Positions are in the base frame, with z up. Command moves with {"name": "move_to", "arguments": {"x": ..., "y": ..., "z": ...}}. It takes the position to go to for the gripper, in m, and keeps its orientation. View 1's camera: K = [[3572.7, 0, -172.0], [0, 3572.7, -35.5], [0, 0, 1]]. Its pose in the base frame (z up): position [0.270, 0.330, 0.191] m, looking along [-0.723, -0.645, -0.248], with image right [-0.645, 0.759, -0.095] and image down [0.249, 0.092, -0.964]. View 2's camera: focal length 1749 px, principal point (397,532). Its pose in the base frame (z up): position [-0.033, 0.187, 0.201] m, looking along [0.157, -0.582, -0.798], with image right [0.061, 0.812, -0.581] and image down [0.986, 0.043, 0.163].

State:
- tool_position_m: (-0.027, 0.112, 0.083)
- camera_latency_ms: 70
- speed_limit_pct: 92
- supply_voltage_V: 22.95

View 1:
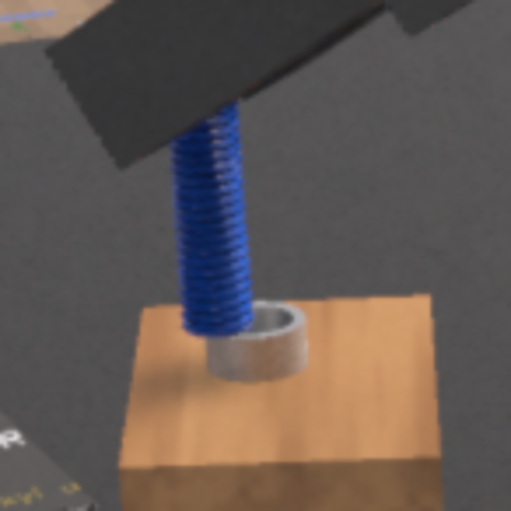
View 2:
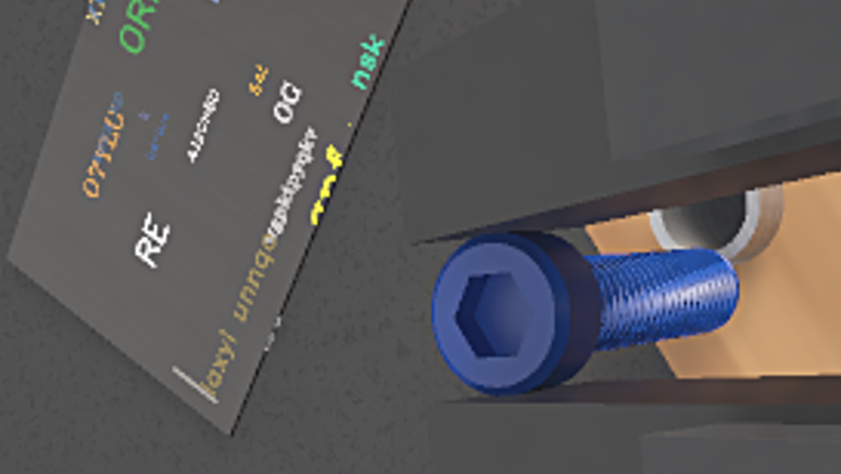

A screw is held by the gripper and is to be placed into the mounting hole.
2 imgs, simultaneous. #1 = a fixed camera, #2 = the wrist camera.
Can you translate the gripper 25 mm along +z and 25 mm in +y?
{"name": "move_to", "arguments": {"x": -0.027, "y": 0.137, "z": 0.108}}
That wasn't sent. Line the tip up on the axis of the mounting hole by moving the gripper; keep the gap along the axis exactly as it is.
{"name": "move_to", "arguments": {"x": -0.035, "y": 0.111, "z": 0.083}}
